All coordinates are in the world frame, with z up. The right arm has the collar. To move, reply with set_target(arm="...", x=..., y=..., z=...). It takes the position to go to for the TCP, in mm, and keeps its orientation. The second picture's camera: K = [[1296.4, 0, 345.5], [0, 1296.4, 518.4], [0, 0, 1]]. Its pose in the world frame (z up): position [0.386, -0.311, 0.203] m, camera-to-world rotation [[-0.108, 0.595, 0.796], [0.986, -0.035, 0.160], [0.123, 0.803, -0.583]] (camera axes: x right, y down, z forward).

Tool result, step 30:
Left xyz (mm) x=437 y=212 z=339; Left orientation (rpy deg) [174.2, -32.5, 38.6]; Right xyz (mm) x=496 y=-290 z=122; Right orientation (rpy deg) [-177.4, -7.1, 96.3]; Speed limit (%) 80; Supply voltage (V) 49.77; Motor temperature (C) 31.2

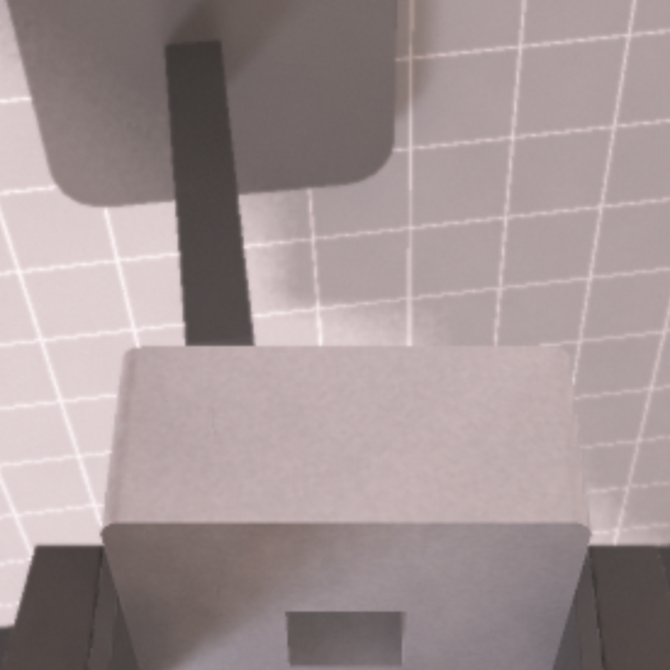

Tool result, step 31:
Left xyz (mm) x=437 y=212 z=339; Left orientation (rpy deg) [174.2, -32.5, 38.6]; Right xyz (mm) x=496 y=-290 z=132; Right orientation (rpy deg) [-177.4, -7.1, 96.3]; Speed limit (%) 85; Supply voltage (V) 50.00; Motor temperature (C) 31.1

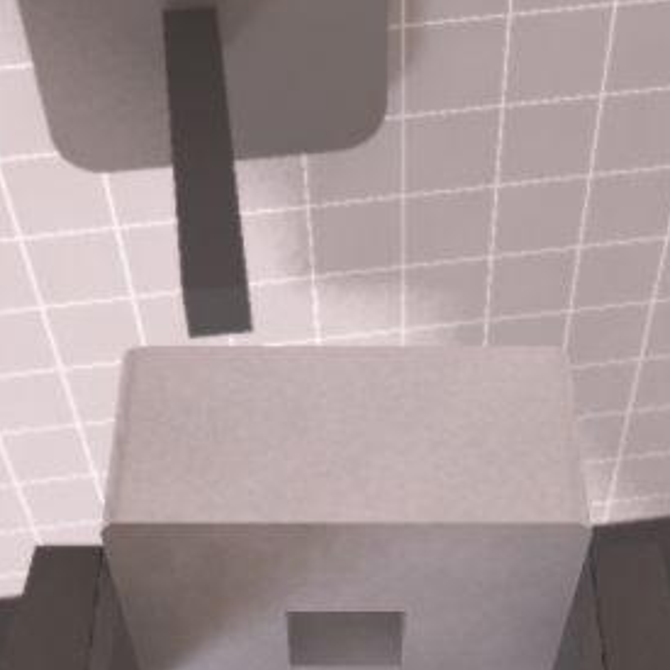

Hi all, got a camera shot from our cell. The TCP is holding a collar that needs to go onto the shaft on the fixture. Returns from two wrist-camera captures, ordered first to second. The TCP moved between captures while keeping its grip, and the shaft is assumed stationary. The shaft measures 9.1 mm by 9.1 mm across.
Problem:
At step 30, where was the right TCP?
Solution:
x=496 y=-290 z=122

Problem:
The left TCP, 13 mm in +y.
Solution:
set_target(arm="left", x=437, y=225, z=339)

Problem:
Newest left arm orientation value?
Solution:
[174.2, -32.5, 38.6]
